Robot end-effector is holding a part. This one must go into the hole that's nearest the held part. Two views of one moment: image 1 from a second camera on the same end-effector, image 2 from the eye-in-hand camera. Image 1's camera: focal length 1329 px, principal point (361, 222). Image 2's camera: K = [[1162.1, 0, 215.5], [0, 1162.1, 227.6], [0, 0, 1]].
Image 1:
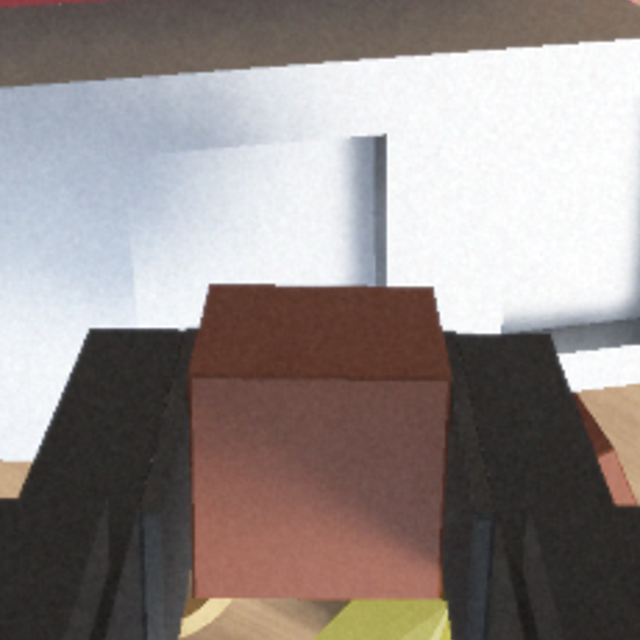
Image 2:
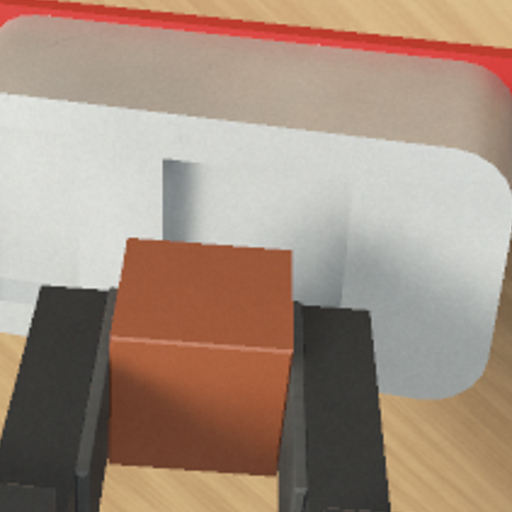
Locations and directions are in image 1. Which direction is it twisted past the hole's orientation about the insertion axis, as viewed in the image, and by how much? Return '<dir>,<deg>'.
clockwise,2.8
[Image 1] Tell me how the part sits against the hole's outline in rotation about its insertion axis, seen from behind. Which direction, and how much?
Clockwise, 2.8 degrees
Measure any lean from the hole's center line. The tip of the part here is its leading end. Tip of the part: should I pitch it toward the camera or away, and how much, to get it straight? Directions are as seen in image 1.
Toward, 7.4°
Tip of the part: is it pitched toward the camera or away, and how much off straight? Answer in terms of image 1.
Away, 7.4°
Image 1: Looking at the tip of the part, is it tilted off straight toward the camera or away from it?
Away
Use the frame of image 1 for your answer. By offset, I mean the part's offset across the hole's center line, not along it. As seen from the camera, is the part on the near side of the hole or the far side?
far
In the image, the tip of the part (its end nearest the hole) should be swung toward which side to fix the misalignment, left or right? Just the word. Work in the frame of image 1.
left
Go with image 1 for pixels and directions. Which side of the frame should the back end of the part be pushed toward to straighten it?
Right
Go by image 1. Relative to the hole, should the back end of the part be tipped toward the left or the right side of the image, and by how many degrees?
Toward the right side, 9.0 degrees
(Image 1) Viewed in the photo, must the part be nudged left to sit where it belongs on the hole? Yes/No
Yes
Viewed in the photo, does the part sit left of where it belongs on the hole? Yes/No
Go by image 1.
No
